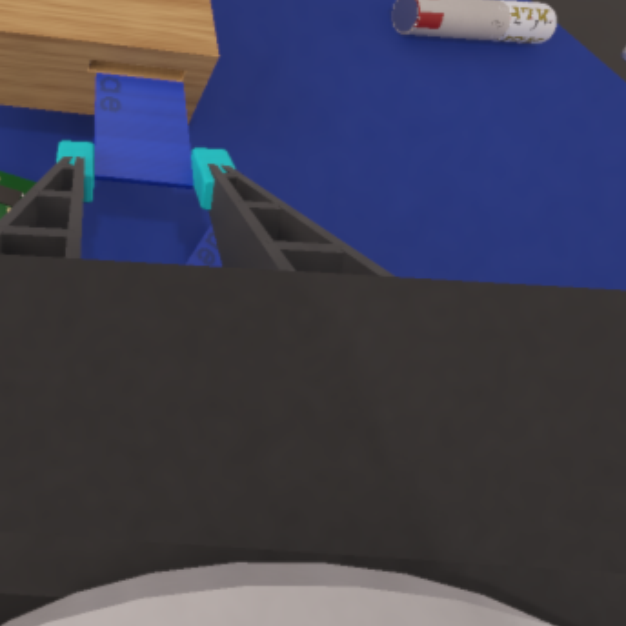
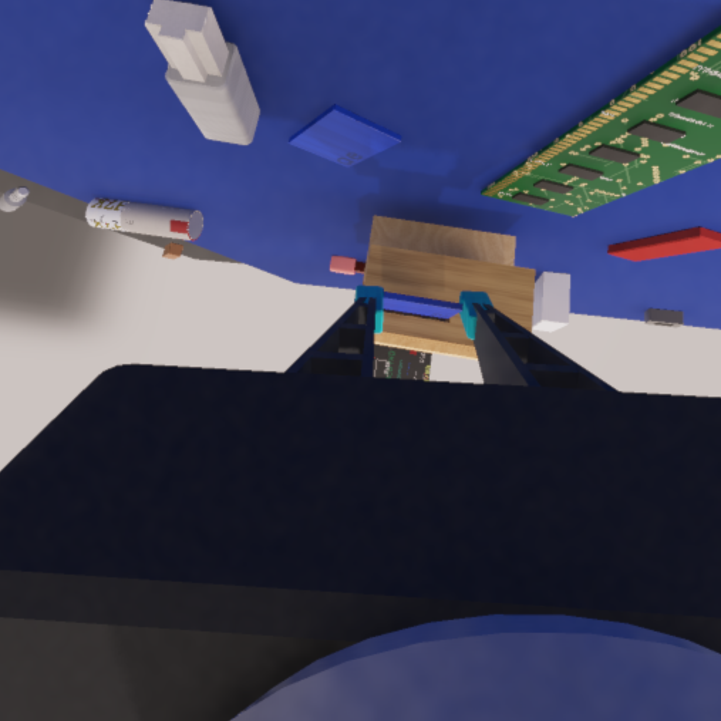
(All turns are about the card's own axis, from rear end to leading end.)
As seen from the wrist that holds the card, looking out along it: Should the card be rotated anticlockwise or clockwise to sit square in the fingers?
Anticlockwise
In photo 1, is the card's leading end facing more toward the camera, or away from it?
Away
